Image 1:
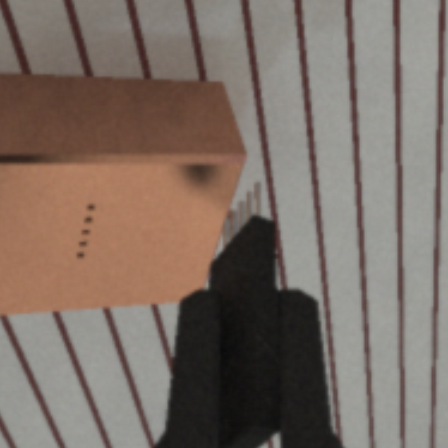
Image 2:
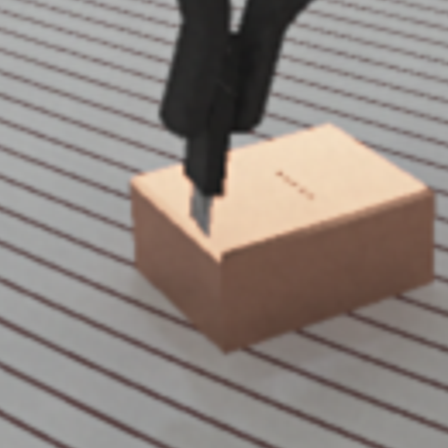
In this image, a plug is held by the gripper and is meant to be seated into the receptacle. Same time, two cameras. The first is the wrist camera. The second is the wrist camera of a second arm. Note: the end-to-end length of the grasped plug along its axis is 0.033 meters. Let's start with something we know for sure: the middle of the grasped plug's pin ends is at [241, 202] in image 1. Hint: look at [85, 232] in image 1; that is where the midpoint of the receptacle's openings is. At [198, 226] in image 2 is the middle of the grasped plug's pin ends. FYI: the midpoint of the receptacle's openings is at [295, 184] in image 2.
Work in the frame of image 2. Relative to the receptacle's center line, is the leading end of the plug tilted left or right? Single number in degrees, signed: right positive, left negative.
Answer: -7.7
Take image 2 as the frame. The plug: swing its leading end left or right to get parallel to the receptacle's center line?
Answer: Right
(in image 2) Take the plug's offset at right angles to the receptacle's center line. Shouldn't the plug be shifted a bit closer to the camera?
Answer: No
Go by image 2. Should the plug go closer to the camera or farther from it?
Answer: Farther
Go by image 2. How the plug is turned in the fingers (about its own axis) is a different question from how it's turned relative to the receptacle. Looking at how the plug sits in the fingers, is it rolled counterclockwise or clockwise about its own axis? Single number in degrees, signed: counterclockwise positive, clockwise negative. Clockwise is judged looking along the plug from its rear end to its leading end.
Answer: -29.2
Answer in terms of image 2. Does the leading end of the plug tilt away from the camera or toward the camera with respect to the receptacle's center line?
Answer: Toward
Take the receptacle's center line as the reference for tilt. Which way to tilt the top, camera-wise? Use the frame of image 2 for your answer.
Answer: Toward the camera.
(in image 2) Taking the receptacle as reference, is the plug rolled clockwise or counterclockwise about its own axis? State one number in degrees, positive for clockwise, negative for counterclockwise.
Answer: 13.9
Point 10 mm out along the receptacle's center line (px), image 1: [88, 292]
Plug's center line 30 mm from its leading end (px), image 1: [239, 423]
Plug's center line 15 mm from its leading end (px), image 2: [207, 137]
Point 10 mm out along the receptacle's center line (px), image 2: [294, 132]
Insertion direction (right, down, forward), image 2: [0.01, 0.95, 0.30]
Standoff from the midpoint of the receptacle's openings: 2.1 mm
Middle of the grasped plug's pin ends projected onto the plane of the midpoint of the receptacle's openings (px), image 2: [199, 238]
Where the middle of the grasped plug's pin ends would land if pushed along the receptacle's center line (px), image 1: [238, 191]
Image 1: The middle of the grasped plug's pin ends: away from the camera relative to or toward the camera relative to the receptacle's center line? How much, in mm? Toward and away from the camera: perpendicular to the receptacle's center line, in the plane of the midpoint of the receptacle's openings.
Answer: Toward, 0.3 mm
